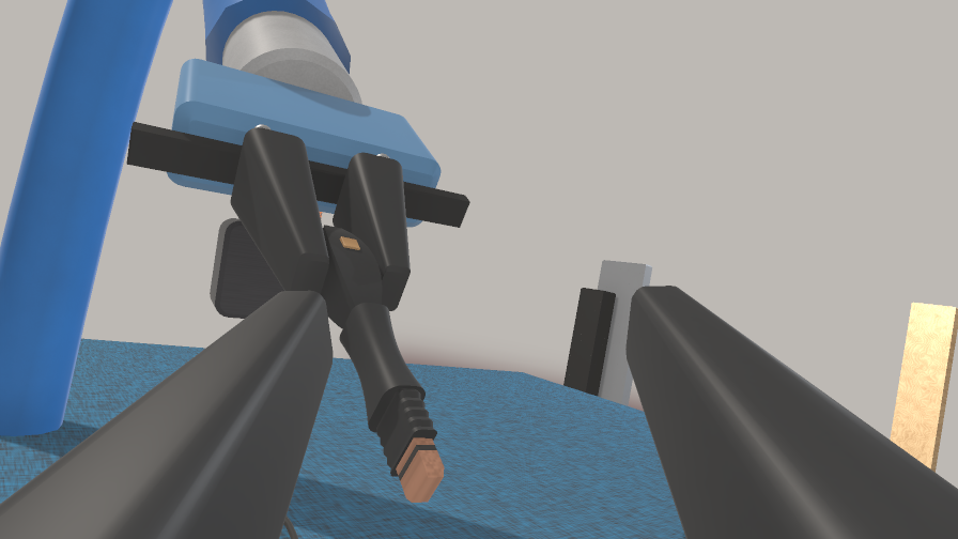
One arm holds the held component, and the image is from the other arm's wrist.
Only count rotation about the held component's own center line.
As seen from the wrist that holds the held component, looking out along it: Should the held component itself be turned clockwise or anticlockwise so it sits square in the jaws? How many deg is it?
clockwise, 5°
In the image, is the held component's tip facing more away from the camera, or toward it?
toward
